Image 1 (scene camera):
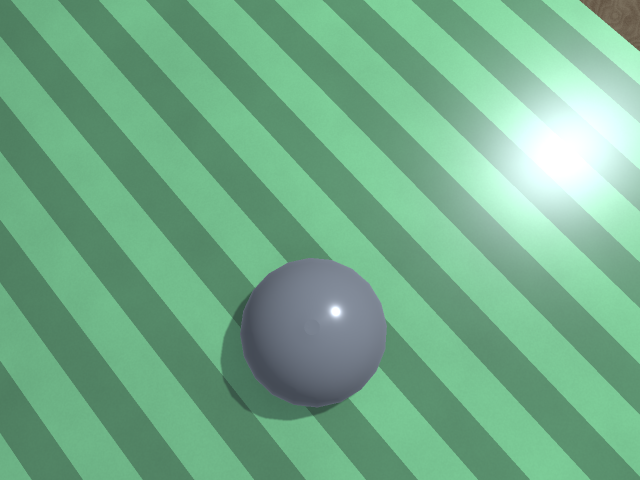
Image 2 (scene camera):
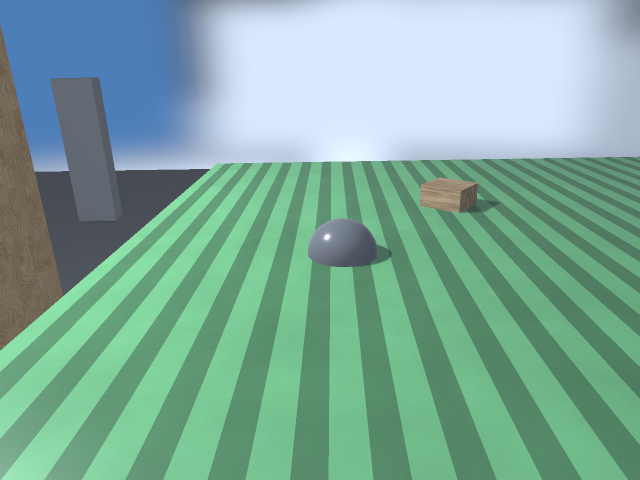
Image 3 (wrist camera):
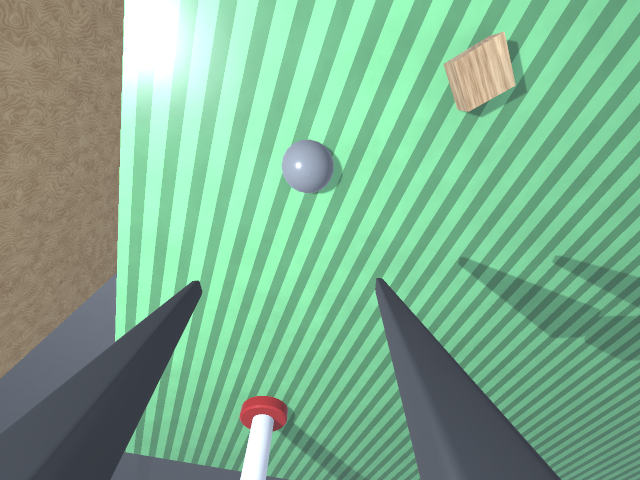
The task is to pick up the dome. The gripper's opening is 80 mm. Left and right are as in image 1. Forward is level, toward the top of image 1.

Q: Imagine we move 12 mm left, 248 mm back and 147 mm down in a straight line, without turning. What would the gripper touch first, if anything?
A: Nothing
